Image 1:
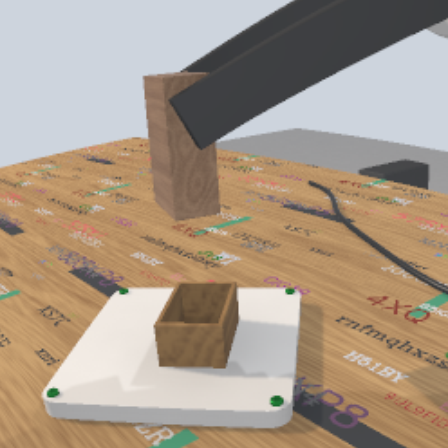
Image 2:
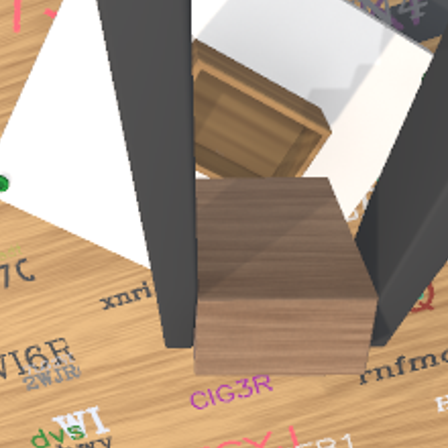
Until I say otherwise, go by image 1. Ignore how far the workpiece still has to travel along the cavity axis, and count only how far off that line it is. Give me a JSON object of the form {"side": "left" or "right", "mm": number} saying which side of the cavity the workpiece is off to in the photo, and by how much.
{"side": "left", "mm": 1.3}
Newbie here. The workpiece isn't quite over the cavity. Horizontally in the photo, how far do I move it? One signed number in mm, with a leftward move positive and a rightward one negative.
-1.3 mm
